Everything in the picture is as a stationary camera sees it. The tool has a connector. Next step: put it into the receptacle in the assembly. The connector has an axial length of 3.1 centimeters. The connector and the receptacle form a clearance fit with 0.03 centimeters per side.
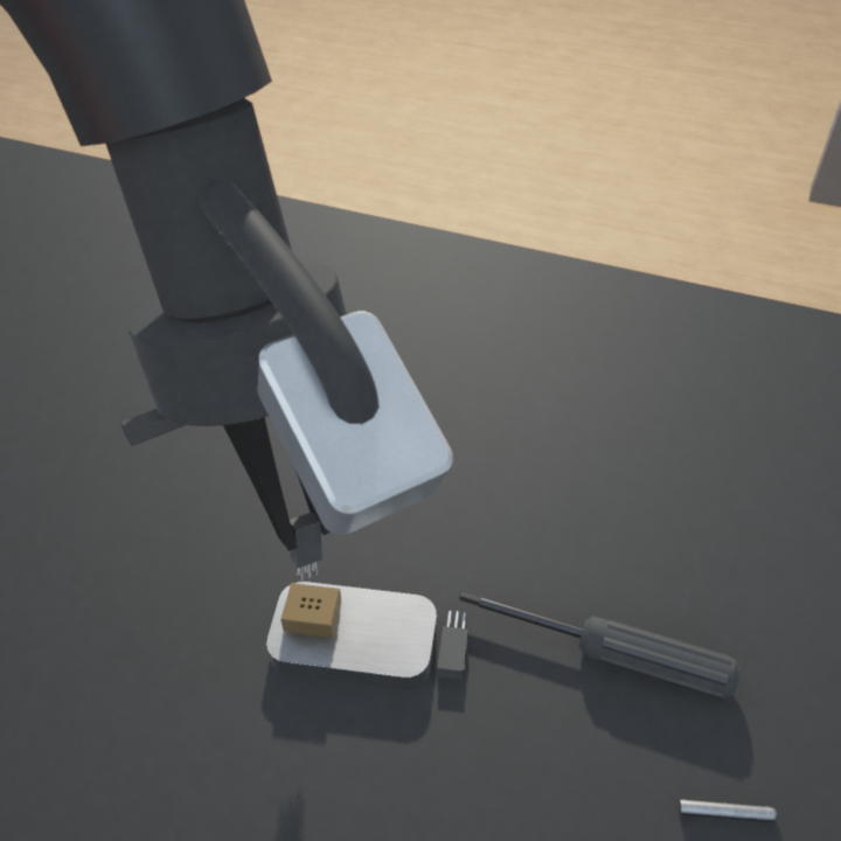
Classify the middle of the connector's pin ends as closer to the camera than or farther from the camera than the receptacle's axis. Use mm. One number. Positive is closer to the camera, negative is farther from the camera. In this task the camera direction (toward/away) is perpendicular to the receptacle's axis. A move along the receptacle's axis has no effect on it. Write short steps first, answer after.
Leading end at (307, 574), receptacle at (310, 603)
Gap along the axis ≈ 18.8 mm
Pushed straight in, it lands at (311, 597)
Its miss has a component of 5.3 px farther from the camera
Scale that way ≈ 1.88 px/mm
Offset = 5.3 / 1.88 = 2.8 mm
So: -2.8
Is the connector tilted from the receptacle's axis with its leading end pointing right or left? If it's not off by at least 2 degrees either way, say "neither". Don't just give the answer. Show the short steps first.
Leading end at (307, 574)
30 mm back along its center line: (304, 522)
If it were straight, that would be at (299, 534)
The difference has a component of 6.4 px right
At about 2.42 px/mm, that's 6.4 / 2.42 = 2.6 mm
Its rear end leans asin(2.6 / 30) = 5° that way, so its leading end points left
So: Left
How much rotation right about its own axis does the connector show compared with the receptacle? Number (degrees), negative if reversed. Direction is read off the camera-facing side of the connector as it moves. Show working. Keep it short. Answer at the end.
Across its leading end, its midline runs from (299, 577) to (315, 571)
Matched to the receptacle, that would run from (298, 573) to (316, 575)
So it's rolled about 38° right
So: 38
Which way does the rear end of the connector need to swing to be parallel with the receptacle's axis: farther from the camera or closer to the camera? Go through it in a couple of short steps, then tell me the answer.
If it were straight, the connector would be seen about 34° from end-on
It's seen about 46° from end-on
Its rear end leans 46 - 34 = 12° farther from the camera, so its leading end points closer to the camera
So: Closer
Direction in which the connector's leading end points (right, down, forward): [-0.02, 0.83, 0.56]
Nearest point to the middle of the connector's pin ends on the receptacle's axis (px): (306, 580)
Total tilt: 13 degrees
